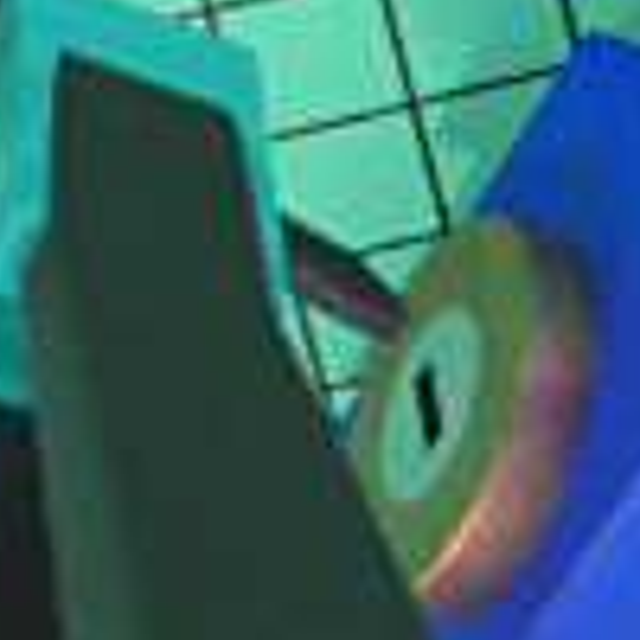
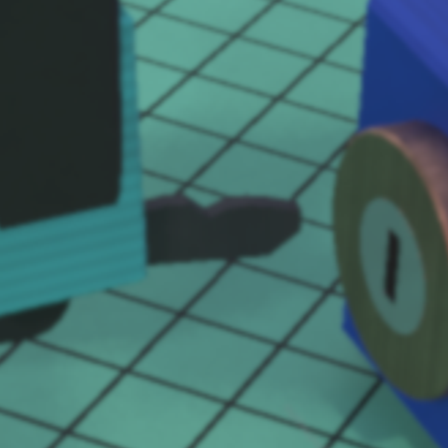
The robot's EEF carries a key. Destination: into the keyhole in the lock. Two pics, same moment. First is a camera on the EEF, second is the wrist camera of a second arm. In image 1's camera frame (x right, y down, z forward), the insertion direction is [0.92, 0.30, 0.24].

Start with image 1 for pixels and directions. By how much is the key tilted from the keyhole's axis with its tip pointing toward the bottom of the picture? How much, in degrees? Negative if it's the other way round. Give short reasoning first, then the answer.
Tip at (396, 323)
10 mm back along its center line: (271, 250)
If it were straight, that would be at (252, 276)
The difference has a component of 29.8 px toward the top of the picture
At about 16.17 px/mm, that's 29.8 / 16.17 = 1.8 mm
Its back end leans asin(1.8 / 10) = 10° that way, so its tip points toward the bottom of the picture
Final answer: +10

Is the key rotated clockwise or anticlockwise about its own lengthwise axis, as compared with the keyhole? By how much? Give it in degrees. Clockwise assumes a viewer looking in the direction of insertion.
anticlockwise, 3°

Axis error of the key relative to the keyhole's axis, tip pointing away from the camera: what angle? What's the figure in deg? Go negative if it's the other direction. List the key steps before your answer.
If it were straight, the key would be seen about 69° from end-on
It's seen about 62° from end-on
Its back end leans 69 - 62 = 7° nearer to the camera, so its tip points further from the camera
Final answer: +7

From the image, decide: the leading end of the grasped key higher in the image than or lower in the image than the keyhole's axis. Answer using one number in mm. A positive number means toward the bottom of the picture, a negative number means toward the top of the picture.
-4.3

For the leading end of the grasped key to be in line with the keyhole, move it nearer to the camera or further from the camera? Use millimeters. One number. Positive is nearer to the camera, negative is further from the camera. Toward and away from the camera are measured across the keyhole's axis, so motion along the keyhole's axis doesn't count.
-6.4

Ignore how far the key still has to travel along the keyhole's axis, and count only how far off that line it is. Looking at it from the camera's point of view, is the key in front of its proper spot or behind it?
front
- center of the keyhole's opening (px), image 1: (429, 405)
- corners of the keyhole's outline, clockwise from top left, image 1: (430, 353), (445, 430), (427, 457), (413, 380)
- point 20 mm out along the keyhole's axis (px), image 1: (149, 315)
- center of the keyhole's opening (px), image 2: (392, 266)
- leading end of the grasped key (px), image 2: (299, 215)
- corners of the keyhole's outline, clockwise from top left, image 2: (389, 226), (401, 239), (395, 306), (383, 292)
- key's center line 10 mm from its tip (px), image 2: (192, 223)
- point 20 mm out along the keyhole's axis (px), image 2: (193, 310)
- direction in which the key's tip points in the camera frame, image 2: [0.92, -0.08, 0.37]
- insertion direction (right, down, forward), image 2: [0.82, -0.20, 0.53]
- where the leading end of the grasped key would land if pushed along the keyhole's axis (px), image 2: (360, 203)
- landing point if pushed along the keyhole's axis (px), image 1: (486, 352)

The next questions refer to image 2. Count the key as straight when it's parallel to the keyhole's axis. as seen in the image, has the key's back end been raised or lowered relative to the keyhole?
it's been raised.

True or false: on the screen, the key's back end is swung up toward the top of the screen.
True
